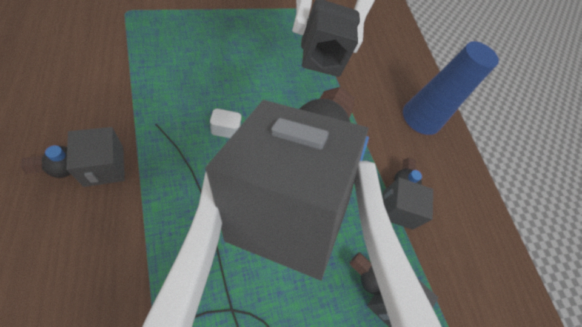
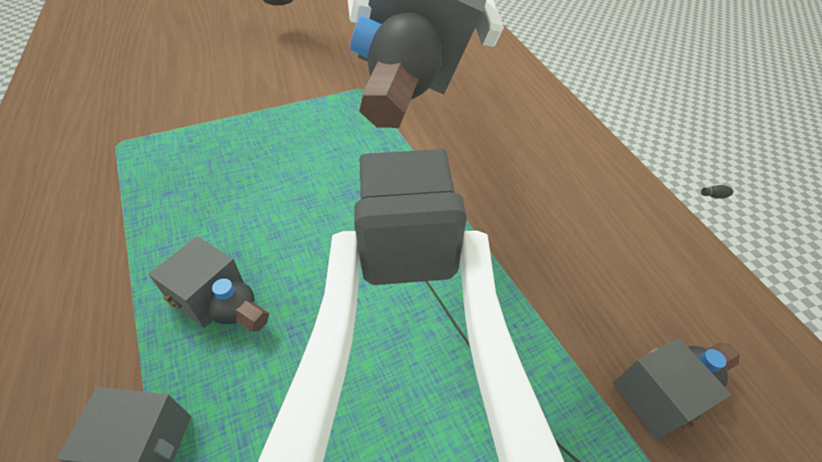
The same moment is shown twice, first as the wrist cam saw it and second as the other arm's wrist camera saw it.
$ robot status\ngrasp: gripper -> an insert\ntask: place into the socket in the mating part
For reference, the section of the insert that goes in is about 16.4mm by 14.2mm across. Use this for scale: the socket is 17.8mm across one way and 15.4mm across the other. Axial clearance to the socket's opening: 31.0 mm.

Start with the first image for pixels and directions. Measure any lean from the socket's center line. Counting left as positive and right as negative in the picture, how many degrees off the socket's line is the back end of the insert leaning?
17°

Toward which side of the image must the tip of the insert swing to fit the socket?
Left

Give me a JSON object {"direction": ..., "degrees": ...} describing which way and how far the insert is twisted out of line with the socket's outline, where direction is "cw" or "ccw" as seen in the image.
{"direction": "ccw", "degrees": 16}

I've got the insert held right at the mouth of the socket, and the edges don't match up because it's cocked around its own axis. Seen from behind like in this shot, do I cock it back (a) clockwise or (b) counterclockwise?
a

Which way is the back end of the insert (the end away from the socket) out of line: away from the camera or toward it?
Toward it

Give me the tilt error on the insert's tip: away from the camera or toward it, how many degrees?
Away from the camera, 15°

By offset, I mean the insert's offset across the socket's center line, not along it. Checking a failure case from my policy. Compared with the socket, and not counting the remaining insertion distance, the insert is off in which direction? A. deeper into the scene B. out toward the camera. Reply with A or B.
A

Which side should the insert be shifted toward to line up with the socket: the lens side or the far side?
the lens side
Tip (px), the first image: (338, 101)
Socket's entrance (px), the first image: (328, 55)
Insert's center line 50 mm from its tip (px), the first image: (298, 175)
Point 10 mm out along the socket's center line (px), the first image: (328, 68)
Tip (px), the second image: (381, 112)
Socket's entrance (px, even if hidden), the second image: (403, 184)
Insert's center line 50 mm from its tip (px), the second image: (422, 17)
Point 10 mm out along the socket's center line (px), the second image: (401, 159)
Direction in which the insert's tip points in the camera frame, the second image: [-0.27, 0.83, -0.48]
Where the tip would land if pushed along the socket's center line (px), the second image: (386, 182)
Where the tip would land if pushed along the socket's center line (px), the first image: (338, 55)
